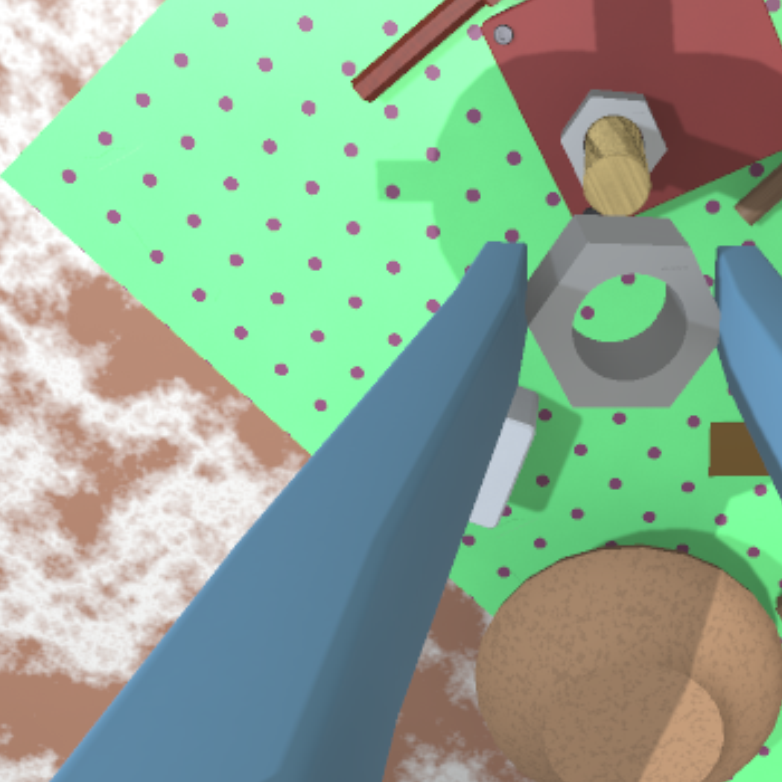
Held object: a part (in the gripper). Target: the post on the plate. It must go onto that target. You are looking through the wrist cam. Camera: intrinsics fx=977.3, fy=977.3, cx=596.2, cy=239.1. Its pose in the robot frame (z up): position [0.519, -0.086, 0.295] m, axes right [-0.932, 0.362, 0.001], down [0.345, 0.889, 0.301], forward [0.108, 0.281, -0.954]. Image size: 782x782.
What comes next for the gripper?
Tilt the part's rear end 9 degrees left, pivoting on its leading end. Shift the part 0.002 m right and 0.002 m down in the image. Then guide it straight on.
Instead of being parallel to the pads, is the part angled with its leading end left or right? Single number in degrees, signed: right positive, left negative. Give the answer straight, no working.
-9
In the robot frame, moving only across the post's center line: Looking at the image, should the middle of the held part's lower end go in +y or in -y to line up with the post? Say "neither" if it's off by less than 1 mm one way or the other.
+y
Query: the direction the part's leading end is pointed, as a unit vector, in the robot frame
[0.13, -0.08, -0.99]
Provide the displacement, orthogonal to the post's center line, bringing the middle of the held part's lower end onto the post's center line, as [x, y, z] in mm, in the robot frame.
[-1.3, 2.7, 0.0]
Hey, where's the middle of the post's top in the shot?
(617,186)
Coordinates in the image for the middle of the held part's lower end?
(613,293)
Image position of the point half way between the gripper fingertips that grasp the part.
(620,289)
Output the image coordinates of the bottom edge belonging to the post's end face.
(617,216)
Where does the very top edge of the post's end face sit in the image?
(617,155)
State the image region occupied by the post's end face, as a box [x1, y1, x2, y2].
[586, 155, 648, 216]
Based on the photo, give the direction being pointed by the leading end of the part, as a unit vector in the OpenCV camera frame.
[-0.16, -0.33, 0.93]
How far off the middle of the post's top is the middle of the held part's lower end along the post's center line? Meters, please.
Can't tell exactly when looking along the axis: roughly 0.068 to 0.092 m. A side view would help.
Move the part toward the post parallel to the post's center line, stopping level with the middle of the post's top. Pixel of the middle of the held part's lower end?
(607,177)
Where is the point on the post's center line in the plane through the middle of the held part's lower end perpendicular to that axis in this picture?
(627,305)
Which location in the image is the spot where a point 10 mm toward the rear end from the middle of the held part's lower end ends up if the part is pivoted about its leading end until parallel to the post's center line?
(615,316)
